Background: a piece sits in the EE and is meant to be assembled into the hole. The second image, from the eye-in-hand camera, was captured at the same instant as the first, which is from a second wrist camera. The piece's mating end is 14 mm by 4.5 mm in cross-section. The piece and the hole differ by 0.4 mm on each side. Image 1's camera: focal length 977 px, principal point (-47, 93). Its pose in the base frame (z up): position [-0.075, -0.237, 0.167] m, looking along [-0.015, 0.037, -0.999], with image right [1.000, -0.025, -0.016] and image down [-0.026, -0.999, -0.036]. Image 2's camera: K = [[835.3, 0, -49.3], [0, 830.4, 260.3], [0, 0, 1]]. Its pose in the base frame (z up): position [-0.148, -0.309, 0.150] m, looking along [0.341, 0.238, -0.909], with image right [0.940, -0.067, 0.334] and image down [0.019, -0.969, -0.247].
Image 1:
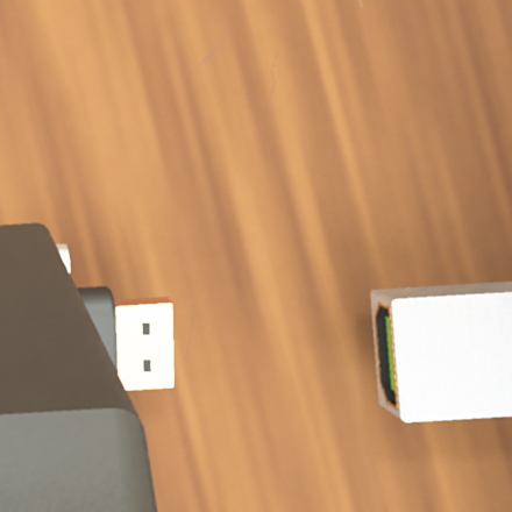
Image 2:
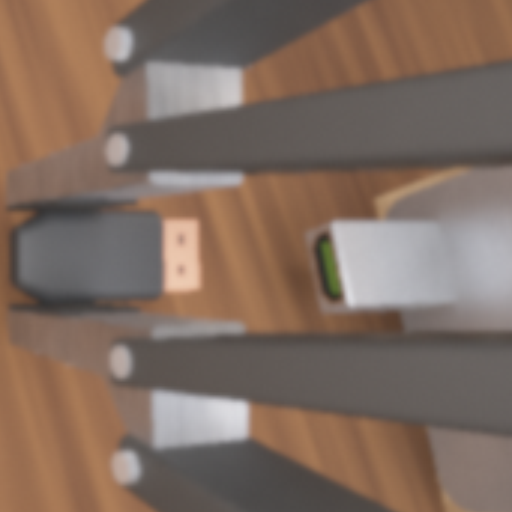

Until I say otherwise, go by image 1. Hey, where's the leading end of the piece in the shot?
(171, 339)
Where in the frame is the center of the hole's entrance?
(385, 353)
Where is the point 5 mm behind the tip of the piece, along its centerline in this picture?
(139, 341)
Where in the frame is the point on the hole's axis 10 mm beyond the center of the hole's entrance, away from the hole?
(320, 357)
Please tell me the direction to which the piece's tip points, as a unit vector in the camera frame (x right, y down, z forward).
[1.00, -0.06, -0.01]
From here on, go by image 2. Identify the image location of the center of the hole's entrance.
(326, 268)
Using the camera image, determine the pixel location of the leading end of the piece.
(192, 254)
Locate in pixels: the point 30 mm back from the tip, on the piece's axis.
(60, 256)
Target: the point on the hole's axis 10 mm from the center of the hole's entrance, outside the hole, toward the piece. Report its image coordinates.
(289, 269)
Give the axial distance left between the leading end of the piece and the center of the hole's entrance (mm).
32.6 mm
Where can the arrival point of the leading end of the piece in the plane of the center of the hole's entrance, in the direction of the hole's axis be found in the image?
(317, 252)
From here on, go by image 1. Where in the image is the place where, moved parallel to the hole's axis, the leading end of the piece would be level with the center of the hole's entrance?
(379, 326)
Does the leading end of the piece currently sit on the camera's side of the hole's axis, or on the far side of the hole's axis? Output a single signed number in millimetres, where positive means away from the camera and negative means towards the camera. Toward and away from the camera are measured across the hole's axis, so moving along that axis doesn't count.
0.6
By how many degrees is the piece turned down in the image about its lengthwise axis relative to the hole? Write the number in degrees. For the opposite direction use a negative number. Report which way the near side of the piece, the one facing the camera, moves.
14.1
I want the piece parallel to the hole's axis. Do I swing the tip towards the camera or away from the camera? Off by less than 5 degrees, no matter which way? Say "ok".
ok
